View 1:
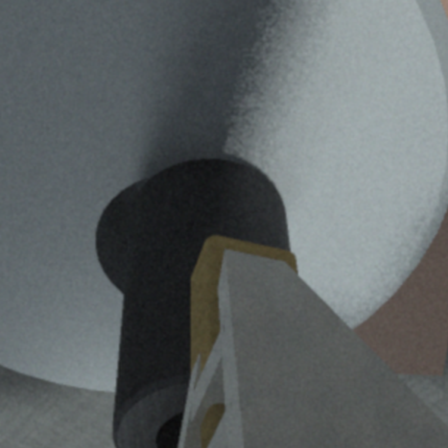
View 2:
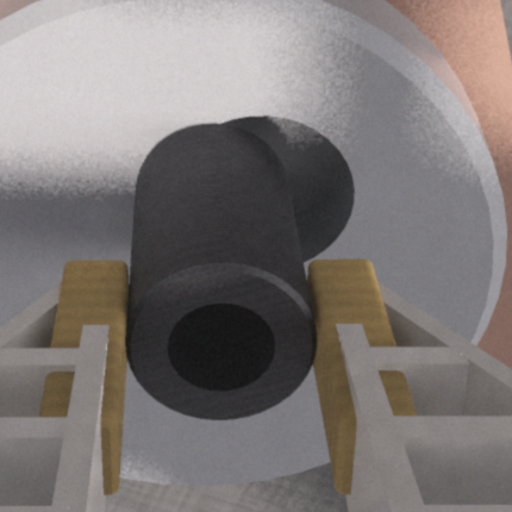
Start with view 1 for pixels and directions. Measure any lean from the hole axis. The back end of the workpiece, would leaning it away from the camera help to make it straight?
No
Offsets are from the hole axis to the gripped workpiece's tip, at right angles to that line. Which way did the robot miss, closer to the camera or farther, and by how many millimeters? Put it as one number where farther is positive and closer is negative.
-5.0 mm
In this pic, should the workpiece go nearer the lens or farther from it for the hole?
Farther
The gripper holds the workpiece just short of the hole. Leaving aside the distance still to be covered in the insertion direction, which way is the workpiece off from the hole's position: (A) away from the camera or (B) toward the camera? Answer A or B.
B
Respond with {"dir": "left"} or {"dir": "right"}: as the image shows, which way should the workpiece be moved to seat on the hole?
{"dir": "left"}
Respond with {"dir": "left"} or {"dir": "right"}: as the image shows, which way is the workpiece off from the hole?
{"dir": "right"}
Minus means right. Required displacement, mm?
2.0 mm
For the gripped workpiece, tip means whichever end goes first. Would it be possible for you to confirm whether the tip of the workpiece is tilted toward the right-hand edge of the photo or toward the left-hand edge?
It is tilted toward the left-hand edge.
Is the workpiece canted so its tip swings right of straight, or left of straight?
Left
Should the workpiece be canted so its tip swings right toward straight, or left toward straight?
Right
